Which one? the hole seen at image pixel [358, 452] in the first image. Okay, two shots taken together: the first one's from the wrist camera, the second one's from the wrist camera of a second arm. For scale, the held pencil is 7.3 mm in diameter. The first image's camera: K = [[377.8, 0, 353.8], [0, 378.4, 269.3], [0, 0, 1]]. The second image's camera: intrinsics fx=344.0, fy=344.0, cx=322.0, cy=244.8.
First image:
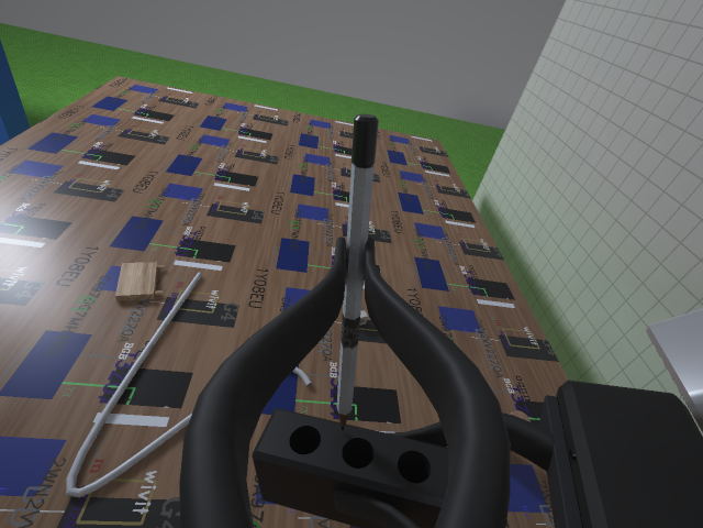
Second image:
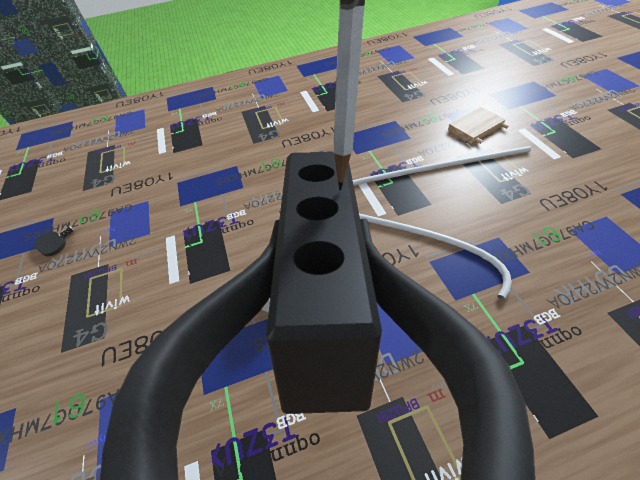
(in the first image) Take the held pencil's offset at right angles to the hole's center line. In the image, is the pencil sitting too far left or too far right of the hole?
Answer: Left

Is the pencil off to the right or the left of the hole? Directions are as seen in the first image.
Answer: It's off to the left.

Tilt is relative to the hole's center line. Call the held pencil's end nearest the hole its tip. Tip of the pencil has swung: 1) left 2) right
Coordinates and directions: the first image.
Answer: 1

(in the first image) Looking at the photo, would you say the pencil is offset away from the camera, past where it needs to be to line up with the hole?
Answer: Yes

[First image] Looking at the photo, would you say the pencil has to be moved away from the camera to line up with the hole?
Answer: No
